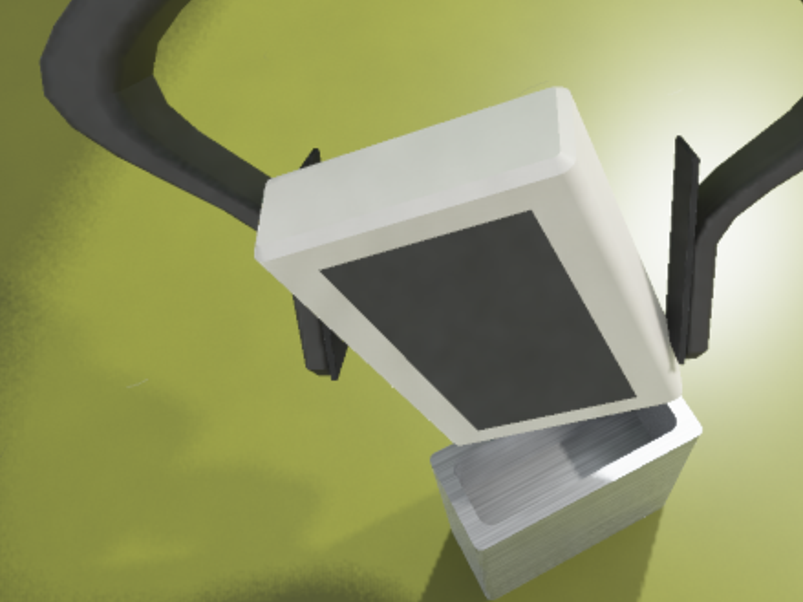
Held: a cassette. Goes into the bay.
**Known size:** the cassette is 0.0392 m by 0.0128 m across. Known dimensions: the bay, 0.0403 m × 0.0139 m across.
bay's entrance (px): [567, 444]
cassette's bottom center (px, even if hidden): [563, 393]
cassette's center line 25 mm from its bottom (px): [505, 312]
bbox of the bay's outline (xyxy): [449, 365, 682, 530]
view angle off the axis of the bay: 21°
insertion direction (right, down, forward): [-0.02, 0.42, 0.91]
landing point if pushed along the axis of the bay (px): [560, 427]
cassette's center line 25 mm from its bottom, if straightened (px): [570, 317]
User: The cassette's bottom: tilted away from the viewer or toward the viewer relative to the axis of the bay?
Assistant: toward
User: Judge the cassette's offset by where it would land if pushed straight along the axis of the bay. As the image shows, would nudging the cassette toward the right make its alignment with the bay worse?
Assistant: No
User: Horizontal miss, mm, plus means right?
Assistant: -1.6 mm
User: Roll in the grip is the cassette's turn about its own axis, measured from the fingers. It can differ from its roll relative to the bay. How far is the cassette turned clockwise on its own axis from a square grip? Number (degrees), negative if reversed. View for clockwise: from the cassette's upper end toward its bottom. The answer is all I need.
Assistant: 1
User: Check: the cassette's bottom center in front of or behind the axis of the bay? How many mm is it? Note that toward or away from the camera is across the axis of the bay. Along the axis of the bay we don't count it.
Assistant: behind, 3.0 mm
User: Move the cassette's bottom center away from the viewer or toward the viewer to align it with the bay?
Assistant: toward
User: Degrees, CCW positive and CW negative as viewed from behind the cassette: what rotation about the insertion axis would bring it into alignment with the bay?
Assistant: 26°
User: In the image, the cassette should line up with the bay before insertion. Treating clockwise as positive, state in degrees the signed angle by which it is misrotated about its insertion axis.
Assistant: +26°
